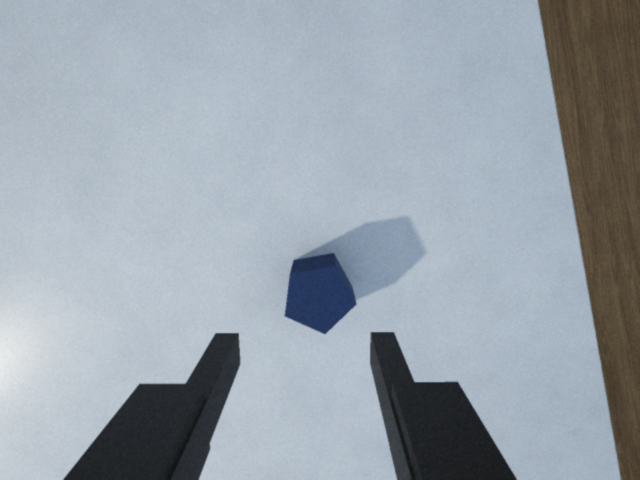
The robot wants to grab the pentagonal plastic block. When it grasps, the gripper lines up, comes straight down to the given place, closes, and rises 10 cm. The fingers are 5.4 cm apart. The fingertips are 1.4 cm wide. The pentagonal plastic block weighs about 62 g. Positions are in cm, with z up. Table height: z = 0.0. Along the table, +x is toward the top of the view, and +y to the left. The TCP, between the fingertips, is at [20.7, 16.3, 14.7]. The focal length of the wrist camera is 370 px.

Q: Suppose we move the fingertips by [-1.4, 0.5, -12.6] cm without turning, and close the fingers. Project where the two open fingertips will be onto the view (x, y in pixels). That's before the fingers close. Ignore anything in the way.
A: [270, 279] and [341, 278]

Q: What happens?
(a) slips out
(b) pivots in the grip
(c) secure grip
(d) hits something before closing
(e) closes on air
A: d

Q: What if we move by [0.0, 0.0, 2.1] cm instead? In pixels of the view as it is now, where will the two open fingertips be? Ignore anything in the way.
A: [228, 375] and [376, 374]

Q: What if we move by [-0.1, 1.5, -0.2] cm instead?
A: [207, 346] and [333, 345]

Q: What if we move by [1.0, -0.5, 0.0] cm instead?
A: [252, 323] and [383, 322]

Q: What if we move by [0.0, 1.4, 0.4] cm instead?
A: [204, 350] and [336, 349]

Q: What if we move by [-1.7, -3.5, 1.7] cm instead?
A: [324, 407] and [465, 406]

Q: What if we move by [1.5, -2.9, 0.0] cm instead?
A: [308, 312] and [440, 311]

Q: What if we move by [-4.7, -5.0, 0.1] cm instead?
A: [358, 444] and [479, 443]

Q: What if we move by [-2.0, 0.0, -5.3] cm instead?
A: [262, 331] and [356, 331]
